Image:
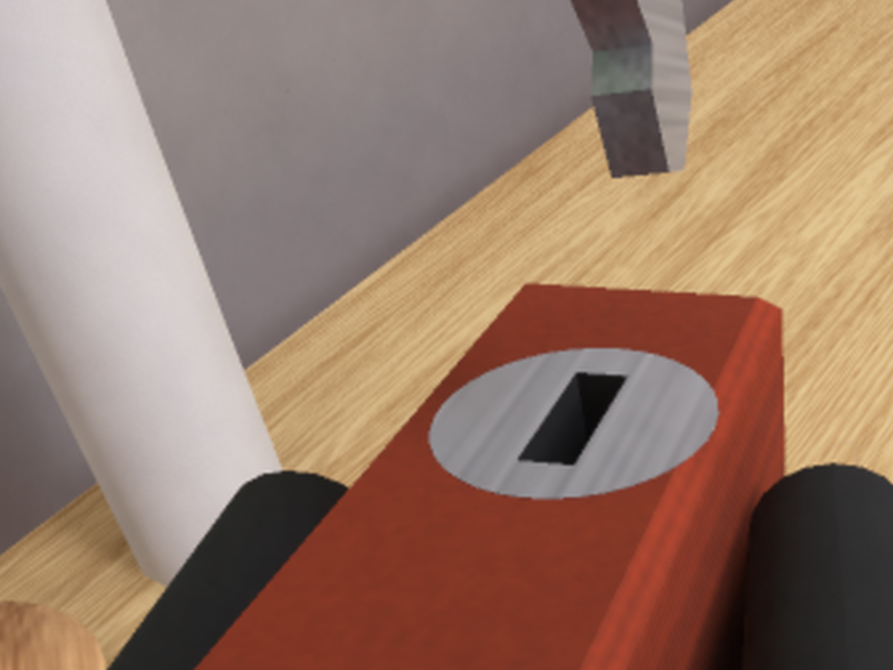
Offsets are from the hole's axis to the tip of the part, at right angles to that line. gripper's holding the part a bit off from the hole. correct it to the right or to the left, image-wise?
to the left

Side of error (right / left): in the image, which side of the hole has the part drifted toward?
Right

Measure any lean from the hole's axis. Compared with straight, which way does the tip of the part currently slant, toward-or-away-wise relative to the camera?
Toward the camera

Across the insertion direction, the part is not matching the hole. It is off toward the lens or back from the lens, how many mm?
Toward the lens, 1.2 mm.
